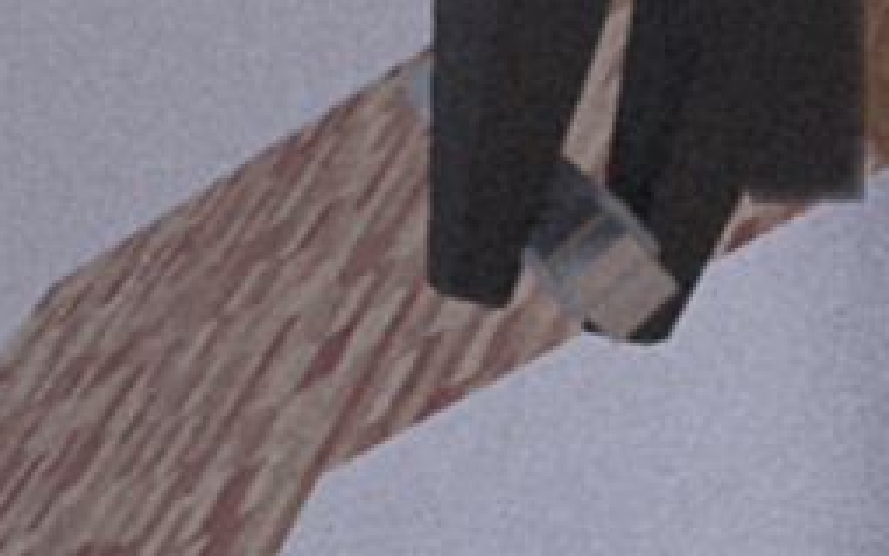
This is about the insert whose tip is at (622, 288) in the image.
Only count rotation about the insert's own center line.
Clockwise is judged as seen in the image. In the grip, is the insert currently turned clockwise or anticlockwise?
clockwise
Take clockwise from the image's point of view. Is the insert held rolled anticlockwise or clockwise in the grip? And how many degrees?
clockwise, 31.0°
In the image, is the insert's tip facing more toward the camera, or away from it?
toward
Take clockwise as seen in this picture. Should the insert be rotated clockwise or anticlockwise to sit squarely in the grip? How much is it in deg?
anticlockwise, 31.0°
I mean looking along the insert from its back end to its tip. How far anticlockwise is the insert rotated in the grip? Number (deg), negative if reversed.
31.0
